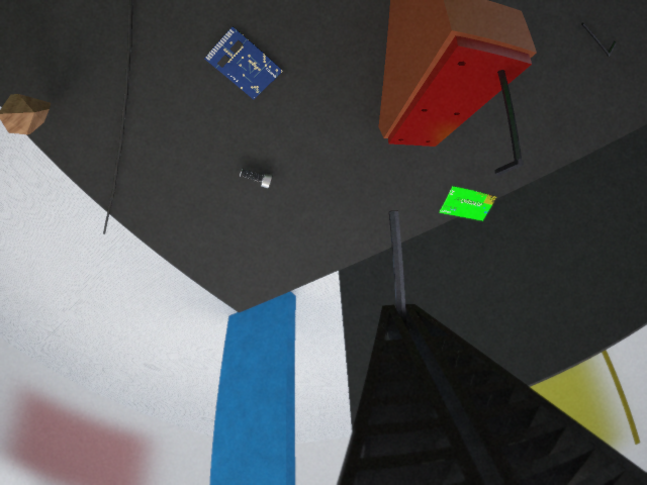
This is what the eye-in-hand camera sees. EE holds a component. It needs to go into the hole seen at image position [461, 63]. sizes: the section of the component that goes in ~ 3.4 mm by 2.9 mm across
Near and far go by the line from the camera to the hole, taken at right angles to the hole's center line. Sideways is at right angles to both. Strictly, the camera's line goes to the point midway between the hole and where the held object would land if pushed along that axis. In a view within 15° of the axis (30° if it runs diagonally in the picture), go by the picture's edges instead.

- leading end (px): [393, 210]
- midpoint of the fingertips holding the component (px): [397, 314]
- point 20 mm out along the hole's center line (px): [469, 105]
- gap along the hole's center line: 63 mm
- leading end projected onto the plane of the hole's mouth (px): [381, 52]
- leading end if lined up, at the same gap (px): [481, 212]
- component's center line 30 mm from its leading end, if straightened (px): [394, 300]
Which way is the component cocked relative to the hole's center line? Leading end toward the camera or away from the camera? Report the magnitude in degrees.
toward, 3°
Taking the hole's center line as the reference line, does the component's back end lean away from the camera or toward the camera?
away
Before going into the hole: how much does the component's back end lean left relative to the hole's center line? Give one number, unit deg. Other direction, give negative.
-3
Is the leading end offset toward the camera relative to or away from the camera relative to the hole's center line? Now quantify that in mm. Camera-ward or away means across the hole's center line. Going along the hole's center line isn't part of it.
toward, 14 mm
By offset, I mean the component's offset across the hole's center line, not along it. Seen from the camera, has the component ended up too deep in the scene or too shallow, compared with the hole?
Too shallow
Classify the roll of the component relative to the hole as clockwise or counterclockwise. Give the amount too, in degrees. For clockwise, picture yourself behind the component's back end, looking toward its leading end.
Unclear from this view: somewhere between 11° clockwise and 37° counterclockwise. A closer look or another angle would help.
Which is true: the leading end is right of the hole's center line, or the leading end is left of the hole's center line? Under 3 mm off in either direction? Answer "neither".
left
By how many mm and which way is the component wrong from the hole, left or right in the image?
31 mm left
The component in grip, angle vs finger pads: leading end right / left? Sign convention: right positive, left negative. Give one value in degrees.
-4
